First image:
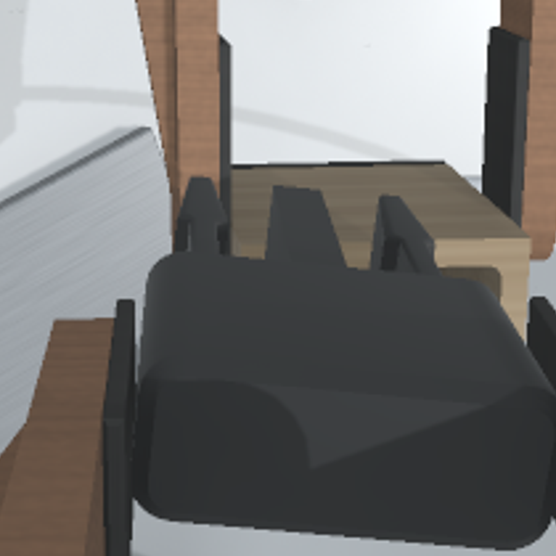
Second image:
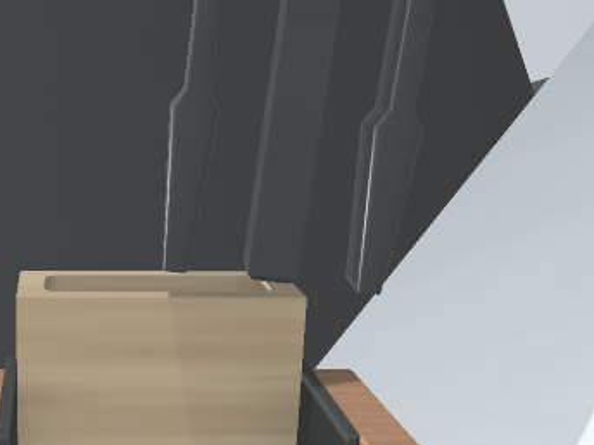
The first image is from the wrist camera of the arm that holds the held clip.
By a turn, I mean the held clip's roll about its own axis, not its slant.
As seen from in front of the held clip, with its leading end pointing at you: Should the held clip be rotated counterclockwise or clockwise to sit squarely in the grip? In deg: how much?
6° clockwise

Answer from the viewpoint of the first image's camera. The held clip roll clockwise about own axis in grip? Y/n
yes

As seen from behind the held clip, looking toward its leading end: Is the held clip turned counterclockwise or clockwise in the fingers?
clockwise
